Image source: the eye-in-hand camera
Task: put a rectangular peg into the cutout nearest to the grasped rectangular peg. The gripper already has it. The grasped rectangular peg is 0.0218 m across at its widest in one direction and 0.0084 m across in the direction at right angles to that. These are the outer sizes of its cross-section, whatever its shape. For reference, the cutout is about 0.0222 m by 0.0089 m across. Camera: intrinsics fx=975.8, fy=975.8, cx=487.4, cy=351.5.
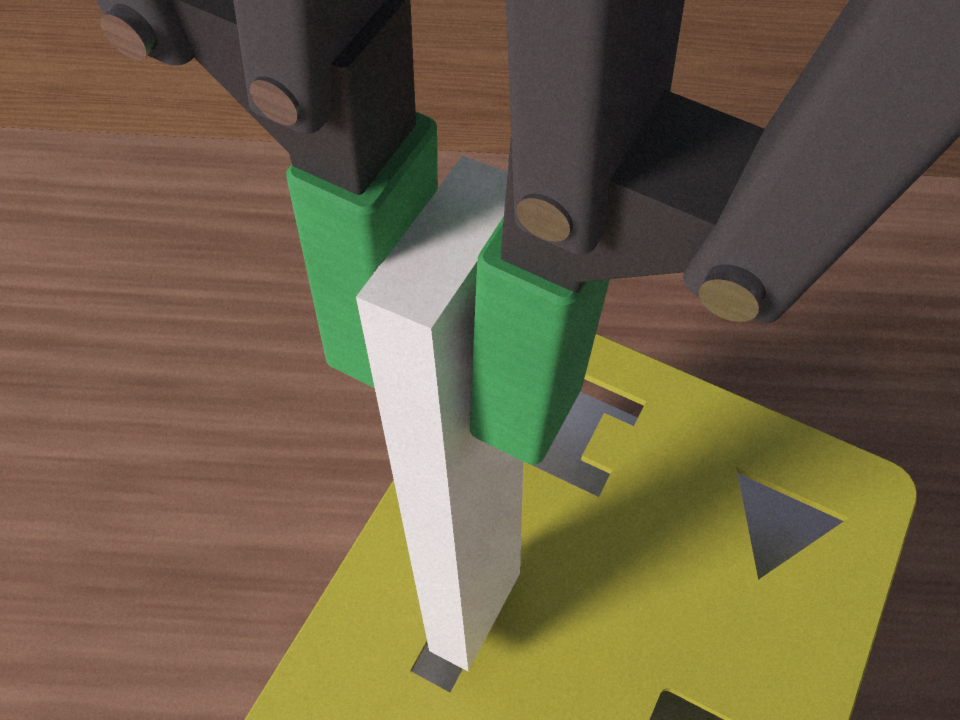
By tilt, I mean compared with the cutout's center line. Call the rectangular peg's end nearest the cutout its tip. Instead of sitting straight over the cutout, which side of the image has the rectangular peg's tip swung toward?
Right

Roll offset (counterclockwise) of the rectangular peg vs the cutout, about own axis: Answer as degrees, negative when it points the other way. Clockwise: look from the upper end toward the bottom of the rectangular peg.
0

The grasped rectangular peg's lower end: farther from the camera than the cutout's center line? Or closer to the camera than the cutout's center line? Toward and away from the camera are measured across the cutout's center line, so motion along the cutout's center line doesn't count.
farther

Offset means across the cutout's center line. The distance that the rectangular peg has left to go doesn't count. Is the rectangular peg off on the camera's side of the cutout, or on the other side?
the other side

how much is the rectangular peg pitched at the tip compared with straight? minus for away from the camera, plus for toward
+3°

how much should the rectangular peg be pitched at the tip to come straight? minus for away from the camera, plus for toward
-3°

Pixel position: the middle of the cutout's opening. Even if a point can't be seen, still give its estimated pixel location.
(457, 630)

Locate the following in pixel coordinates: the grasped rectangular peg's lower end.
(475, 611)

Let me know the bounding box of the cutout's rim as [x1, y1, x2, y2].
[409, 572, 502, 692]

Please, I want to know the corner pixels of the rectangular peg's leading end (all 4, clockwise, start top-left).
(482, 555), (520, 573), (468, 671), (429, 650)

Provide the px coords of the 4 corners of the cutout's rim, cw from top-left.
(464, 572), (502, 592), (450, 692), (409, 670)

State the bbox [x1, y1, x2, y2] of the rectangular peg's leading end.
[429, 555, 520, 671]

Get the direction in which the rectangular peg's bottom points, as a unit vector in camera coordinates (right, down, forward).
[0.02, 0.57, 0.82]

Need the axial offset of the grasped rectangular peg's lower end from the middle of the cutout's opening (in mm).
5.7

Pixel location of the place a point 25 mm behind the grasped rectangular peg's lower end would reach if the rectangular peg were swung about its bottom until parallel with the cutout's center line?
(476, 568)

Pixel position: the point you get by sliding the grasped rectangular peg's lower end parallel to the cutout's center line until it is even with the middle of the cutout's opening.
(475, 619)

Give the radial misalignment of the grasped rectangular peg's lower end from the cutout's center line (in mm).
4.2
